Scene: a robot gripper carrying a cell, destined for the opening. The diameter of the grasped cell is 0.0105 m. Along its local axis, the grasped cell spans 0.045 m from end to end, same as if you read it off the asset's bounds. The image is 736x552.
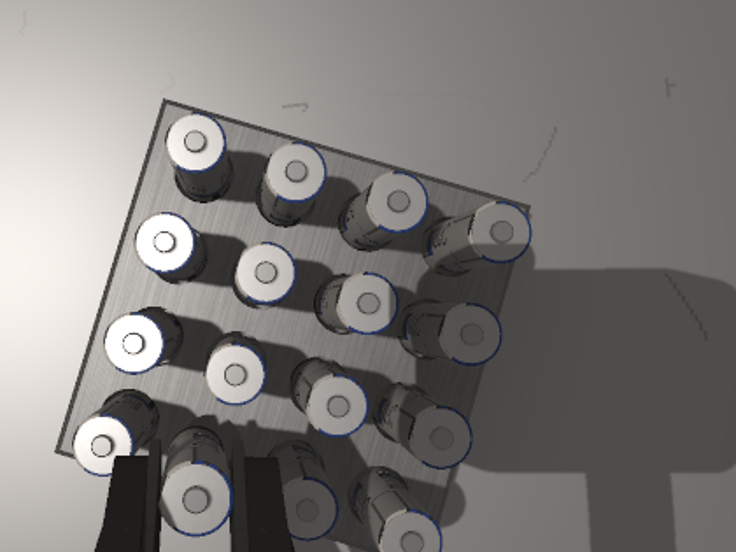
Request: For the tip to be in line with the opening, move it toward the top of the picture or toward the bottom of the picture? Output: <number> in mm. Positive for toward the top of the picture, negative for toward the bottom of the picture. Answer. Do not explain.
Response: -0.3
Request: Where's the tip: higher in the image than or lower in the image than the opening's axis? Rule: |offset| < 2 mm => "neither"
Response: neither
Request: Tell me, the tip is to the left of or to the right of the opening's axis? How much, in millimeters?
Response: left, 2.4 mm
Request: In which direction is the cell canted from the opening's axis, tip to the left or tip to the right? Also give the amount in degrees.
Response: left, 3 degrees
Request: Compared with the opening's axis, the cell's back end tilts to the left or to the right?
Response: right
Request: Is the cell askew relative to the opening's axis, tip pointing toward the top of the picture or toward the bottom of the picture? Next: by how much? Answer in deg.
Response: down, 2 degrees
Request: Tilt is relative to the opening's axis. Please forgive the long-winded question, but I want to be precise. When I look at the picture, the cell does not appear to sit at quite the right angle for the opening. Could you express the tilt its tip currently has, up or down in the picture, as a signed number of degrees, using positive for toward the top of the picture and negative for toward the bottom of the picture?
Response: -2°
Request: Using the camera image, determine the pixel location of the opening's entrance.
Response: (211, 444)
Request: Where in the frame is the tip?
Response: (196, 453)
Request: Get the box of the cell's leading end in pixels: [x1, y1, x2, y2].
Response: [170, 426, 222, 480]
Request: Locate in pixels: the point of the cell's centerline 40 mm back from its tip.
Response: (195, 493)
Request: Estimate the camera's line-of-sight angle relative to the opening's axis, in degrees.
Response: 9 degrees
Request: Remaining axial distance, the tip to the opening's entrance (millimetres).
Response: Can't tell exactly when looking along the axis: about 10 to 28 mm. A look from the side would settle it.
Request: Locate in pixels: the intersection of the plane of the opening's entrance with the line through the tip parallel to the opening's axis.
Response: (199, 443)
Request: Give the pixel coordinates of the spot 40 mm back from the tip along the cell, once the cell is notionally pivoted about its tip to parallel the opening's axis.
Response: (181, 501)
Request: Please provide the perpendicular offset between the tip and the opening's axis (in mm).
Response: 2.4 mm
